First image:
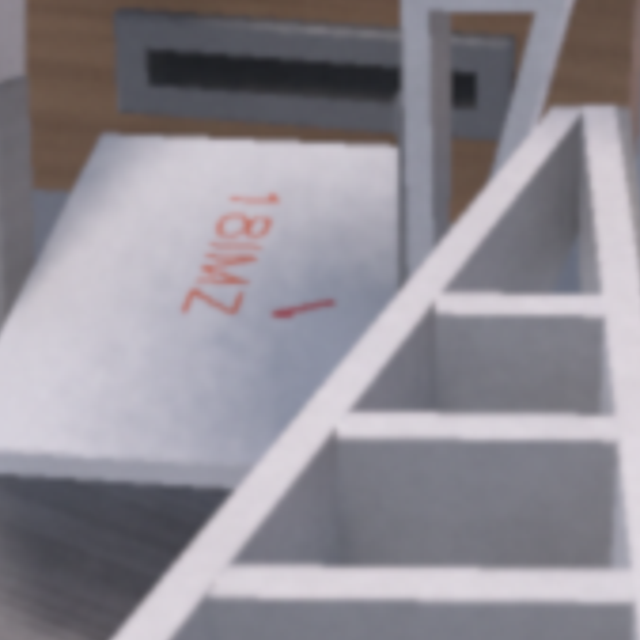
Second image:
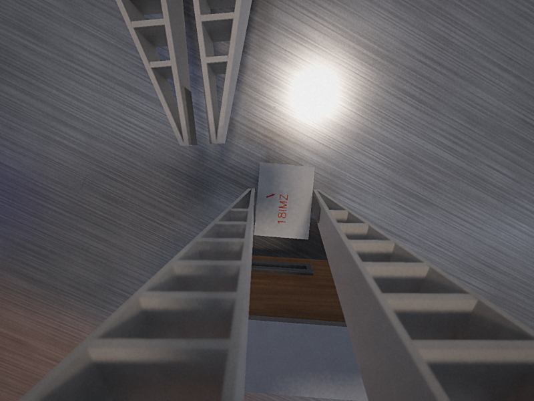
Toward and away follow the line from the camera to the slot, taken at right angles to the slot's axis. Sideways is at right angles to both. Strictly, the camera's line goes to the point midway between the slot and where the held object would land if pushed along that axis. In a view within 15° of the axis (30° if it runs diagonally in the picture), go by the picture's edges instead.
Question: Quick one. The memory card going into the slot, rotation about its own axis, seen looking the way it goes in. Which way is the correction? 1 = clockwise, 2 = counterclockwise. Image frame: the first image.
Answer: 1

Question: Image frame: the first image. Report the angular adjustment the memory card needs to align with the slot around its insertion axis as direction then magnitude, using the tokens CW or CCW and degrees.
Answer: CW 3

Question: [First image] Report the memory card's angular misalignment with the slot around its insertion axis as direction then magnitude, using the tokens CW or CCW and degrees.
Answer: CCW 3

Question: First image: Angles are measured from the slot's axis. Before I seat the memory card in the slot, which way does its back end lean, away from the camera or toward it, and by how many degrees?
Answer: Away from the camera, by 13 degrees.
